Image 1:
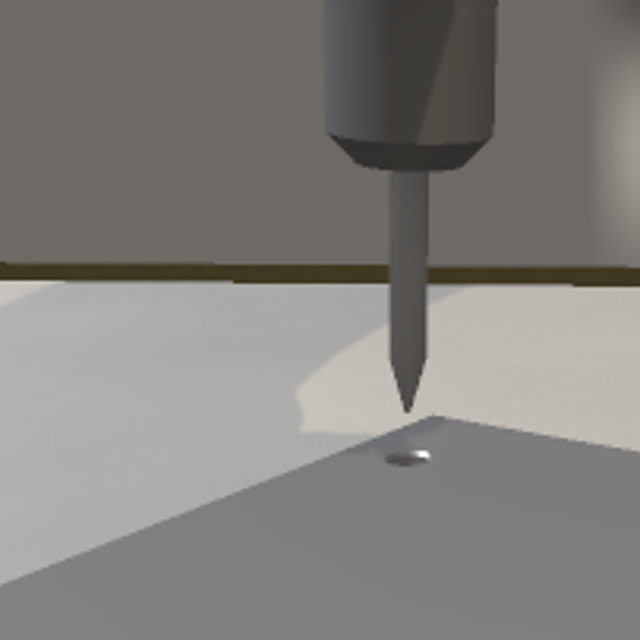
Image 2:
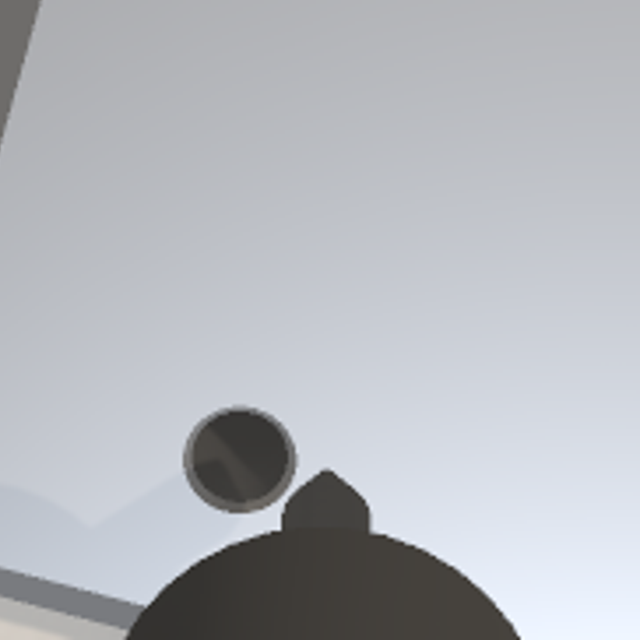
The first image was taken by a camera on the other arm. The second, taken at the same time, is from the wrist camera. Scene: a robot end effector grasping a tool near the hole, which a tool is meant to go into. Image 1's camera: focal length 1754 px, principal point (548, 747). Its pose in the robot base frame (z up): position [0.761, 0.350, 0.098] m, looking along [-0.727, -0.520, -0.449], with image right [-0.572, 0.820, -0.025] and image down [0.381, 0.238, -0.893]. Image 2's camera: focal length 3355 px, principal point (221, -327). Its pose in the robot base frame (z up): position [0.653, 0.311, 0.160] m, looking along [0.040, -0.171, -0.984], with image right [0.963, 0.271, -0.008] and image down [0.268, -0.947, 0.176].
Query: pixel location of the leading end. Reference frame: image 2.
(327, 475)

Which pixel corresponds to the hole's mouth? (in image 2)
(239, 460)

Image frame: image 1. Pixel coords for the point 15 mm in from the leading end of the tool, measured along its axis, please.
(409, 195)

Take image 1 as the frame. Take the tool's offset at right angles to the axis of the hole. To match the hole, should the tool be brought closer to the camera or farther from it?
Farther

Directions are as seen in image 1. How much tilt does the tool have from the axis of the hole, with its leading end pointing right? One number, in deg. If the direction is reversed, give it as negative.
-4

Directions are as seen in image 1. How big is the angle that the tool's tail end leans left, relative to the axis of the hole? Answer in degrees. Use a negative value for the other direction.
-4

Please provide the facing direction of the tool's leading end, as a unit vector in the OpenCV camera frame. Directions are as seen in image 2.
[0.04, -0.11, 0.99]

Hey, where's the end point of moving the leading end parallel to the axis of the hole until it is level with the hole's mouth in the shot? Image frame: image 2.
(323, 419)

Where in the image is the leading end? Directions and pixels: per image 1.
(407, 412)

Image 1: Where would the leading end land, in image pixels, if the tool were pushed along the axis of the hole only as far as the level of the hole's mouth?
(411, 470)

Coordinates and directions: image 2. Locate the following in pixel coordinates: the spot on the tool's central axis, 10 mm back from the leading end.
(325, 602)

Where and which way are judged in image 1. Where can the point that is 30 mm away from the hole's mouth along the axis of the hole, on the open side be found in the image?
(380, 21)

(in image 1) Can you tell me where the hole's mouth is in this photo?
(408, 458)

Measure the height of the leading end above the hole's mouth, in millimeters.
4.3
